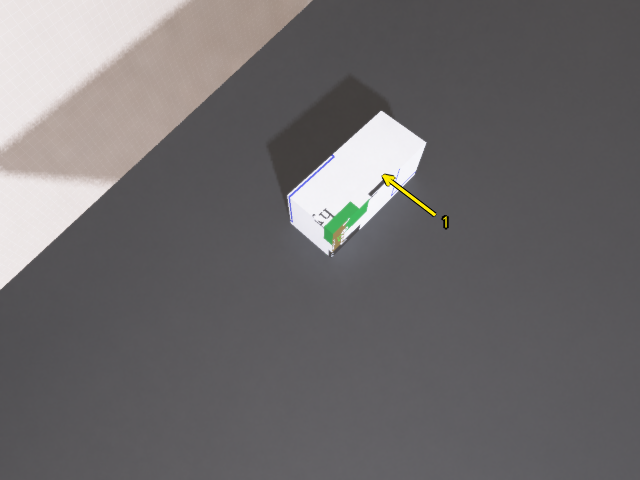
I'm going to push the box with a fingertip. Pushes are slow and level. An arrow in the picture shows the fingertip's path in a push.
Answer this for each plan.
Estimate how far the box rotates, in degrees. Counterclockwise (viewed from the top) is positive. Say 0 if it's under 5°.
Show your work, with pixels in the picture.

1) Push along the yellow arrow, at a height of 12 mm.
Center of mass: (356, 184)
Path: (434, 214) to (384, 176)
Looking along the push, its line passes 24 mm right of the center of mass.
Pushing on the right turns it counterclockwise.
Answer: 36
